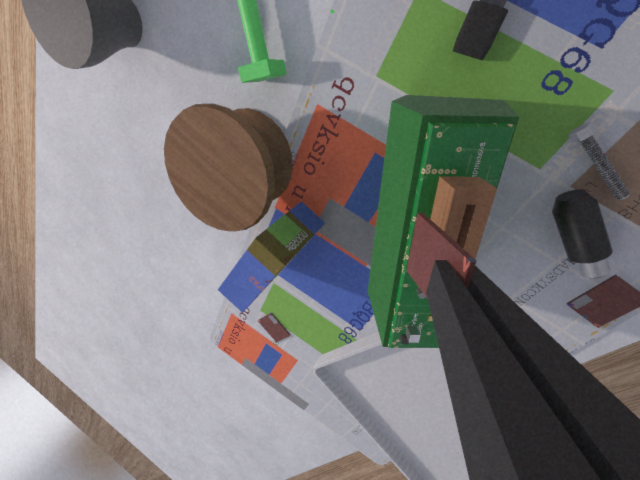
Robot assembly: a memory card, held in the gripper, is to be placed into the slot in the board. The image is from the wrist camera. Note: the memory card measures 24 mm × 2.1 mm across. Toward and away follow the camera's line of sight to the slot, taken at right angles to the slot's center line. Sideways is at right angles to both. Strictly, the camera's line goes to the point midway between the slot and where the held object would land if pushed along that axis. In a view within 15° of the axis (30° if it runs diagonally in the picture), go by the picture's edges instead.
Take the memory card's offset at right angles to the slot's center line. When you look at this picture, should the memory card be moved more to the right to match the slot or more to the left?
right
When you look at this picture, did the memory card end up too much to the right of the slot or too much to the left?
left
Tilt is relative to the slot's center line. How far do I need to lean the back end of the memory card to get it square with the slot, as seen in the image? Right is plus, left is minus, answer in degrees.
-6°
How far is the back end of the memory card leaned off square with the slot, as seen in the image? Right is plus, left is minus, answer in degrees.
6°
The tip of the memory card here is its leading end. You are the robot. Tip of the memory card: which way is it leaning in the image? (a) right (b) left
b
